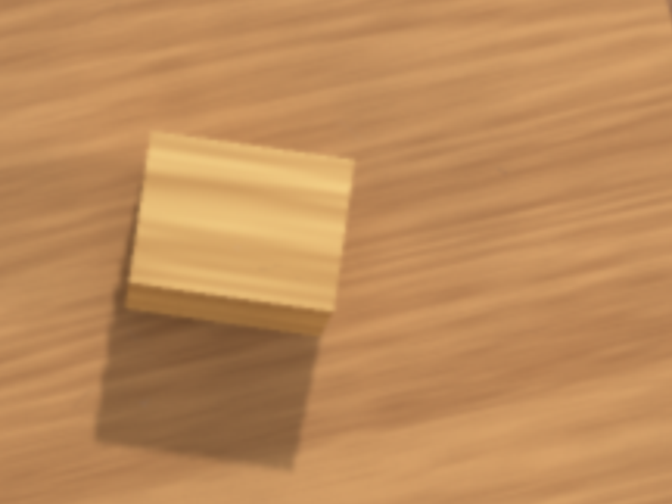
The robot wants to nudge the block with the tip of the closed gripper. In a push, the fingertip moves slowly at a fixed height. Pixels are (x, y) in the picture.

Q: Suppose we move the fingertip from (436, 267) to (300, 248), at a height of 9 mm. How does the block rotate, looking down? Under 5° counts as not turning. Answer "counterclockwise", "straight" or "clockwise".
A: straight
